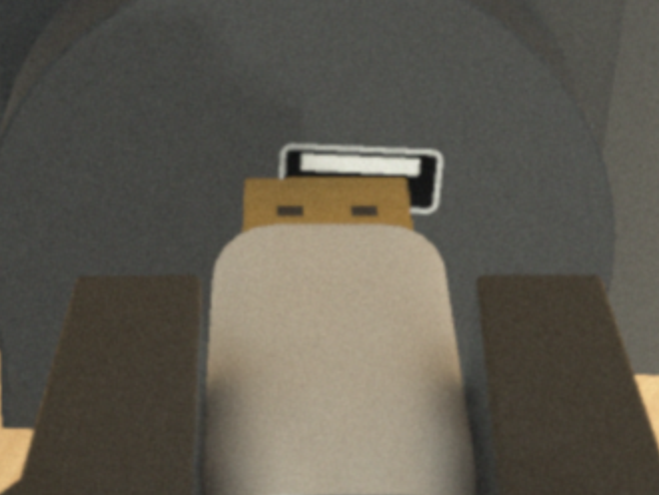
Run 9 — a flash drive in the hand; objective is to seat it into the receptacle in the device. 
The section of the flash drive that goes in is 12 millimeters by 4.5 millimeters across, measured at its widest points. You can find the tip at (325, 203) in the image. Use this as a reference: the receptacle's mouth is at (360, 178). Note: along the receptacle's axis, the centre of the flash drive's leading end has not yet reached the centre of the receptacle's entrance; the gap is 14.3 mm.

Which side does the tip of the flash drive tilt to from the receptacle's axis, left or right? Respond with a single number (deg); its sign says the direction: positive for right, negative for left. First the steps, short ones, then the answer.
Tip at (325, 203)
30 mm back along its center line: (335, 421)
If it were straight, that would be at (337, 424)
The difference has a component of 1.1 px left
At about 16.29 px/mm, that's 1.1 / 16.29 = 0.1 mm
Its rear end leans asin(0.1 / 30) = 0° that way
Answer: 0

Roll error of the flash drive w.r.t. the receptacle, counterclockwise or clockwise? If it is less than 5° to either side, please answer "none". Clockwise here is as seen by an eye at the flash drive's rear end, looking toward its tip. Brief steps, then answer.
Across its tip, its midline runs from (244, 204) to (405, 203)
Matched to the receptacle, that would run from (244, 200) to (405, 207)
So it's rolled about 3° counterclockwise
Answer: none

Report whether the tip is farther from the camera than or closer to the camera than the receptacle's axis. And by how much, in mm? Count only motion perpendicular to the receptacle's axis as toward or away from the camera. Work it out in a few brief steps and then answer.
Tip at (325, 203), receptacle at (360, 178)
Gap along the axis ≈ 14.3 mm
Pushed straight in, it lands at (321, 123)
Its miss has a component of 57.7 px closer to the camera
Scale that way ≈ 11.15 px/mm
Offset = 57.7 / 11.15 = 5.2 mm
Answer: Closer, 5.2 mm

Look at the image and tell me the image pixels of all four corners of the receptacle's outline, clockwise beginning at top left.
(285, 147), (438, 154), (433, 209), (282, 202)

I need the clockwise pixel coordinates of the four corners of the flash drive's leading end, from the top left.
(244, 176), (406, 176), (404, 230), (245, 230)

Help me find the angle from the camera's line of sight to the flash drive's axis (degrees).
26°

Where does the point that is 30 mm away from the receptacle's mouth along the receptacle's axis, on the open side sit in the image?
(377, 370)

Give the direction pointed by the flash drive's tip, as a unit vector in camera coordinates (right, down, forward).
[0.00, -0.52, 0.85]

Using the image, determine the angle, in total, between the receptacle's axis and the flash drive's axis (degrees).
1°
